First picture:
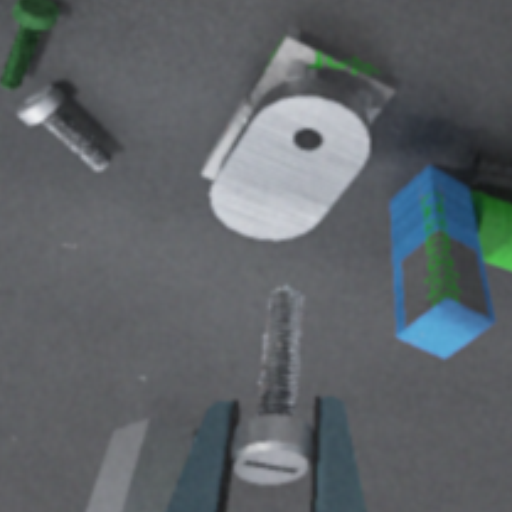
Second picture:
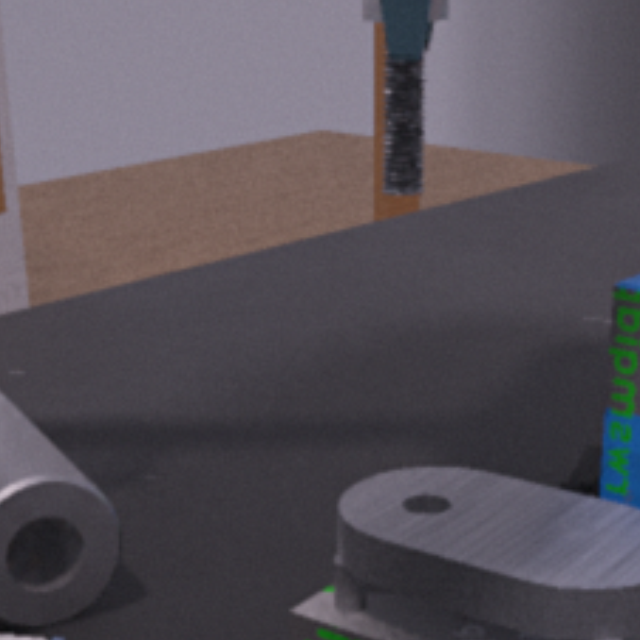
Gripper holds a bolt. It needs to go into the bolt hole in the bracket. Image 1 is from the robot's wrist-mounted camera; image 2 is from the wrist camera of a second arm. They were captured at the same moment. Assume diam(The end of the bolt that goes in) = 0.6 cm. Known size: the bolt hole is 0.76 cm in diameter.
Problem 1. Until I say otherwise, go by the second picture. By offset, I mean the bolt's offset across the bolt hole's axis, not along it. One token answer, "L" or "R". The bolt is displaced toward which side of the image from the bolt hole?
L
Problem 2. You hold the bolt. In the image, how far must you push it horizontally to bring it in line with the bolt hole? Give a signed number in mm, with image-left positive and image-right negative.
-3.9 mm
